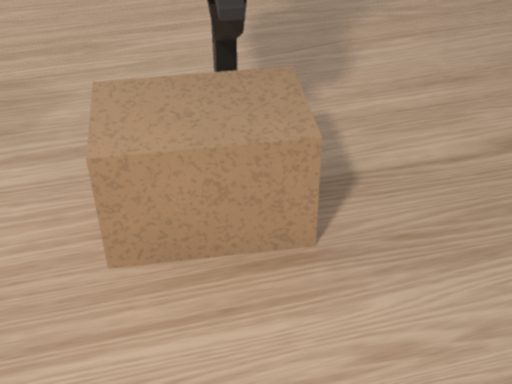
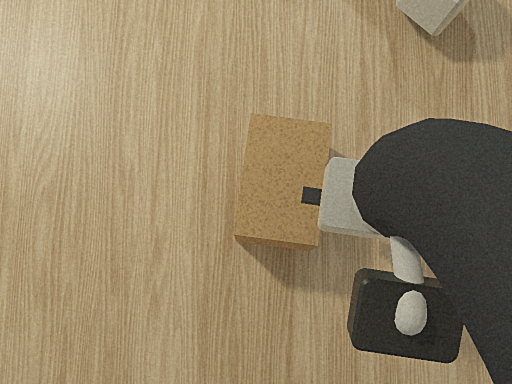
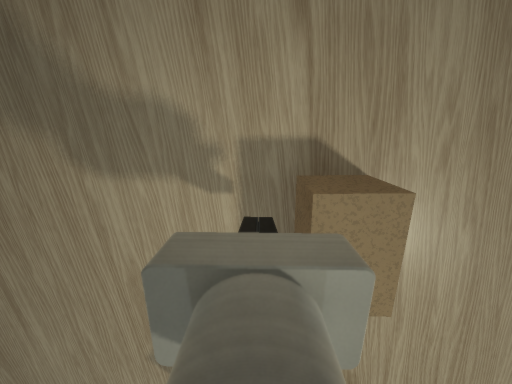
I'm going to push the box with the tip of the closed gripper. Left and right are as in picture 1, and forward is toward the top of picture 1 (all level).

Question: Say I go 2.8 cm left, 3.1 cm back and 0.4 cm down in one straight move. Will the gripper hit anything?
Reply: Yes.
